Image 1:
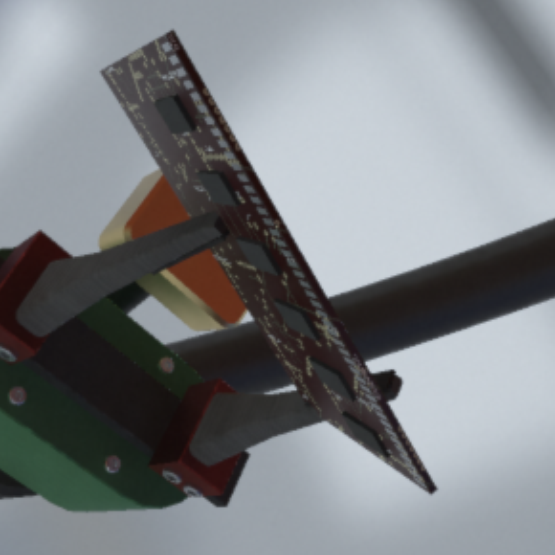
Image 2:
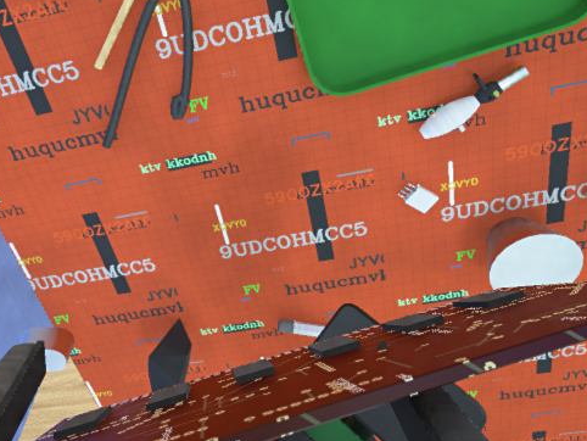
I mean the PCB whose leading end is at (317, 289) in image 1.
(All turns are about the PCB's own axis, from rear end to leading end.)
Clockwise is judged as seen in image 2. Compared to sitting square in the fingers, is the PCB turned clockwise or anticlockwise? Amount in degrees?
16° anticlockwise
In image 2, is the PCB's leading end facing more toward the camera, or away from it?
Away
